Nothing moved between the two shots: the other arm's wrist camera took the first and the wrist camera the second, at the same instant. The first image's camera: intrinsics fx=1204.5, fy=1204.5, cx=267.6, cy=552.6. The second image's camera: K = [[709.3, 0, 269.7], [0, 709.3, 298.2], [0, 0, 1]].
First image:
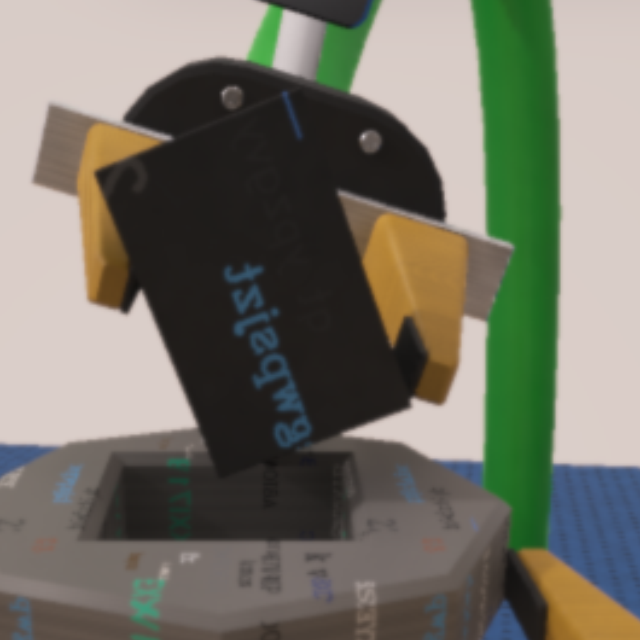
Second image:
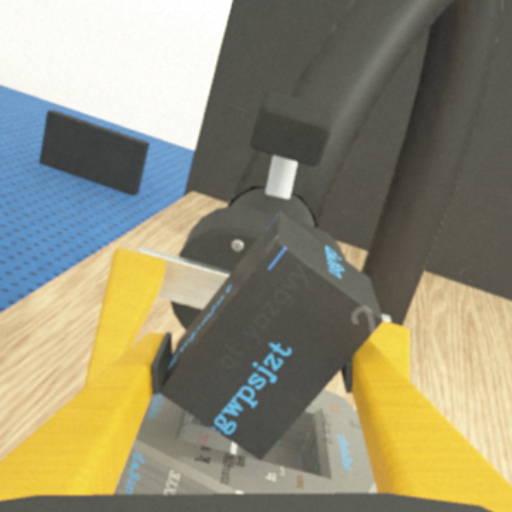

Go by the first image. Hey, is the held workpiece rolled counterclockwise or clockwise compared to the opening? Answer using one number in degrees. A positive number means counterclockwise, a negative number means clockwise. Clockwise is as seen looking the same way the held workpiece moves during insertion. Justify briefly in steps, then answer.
Across its tip, its midline runs from [223, 452] to [403, 386]
Matched to the opening, that would run from [223, 452] to [403, 386]
So it's rolled about 0°
Final answer: 0

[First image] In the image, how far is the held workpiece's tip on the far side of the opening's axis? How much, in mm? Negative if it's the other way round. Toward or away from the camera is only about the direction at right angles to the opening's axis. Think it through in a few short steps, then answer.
The first image: tip at [312, 419], opening at [229, 491]
The second image: tip at [216, 398], opening at [256, 421]
Let g be the gap along the axis, d the offset away from the first image's camera, and s the offset to the right in the first image
s ≈ 13.2 mm
In the first image it looks 11.3 mm out along the axis: 0.94 g + 0.33 d - 0.01 s = 11.3
In the second image it looks 2.5 mm out along the axis: 0.89 g - 0.45 d - 0.05 s = 2.5
Solving: g = 8.6 mm, d = 10.1 mm
Final answer: 10.1

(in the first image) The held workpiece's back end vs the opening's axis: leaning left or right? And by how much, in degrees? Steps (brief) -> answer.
Tip at [312, 419]
30 mm back along its center line: [244, 240]
If it were straight, that would be at [315, 227]
The difference has a component of 70.7 px left
At about 6.58 px/mm, that's 70.7 / 6.58 = 10.7 mm
Its back end leans asin(10.7 / 30) = 21° that way, so its tip points right
Final answer: 21° left

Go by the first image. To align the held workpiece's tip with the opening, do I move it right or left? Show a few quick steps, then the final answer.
Tip at [312, 419], opening at [229, 491]
Gap along the axis ≈ 8.6 mm
Pushed straight in, it lands at [311, 470]
Its miss has a component of 82.6 px right
Scale that way ≈ 6.28 px/mm
Offset = 82.6 / 6.28 = 13.2 mm
Final answer: left
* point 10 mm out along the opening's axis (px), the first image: [228, 429]
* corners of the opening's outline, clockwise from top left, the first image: [122, 454], [342, 454], [357, 535], [92, 535]
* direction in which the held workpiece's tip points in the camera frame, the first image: [0.36, 0.88, 0.32]
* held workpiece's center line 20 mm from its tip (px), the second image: [261, 342]
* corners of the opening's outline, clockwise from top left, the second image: [199, 376], [316, 408], [323, 473], [183, 436]
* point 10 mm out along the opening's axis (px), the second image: [266, 390]
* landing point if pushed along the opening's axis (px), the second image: [207, 426]
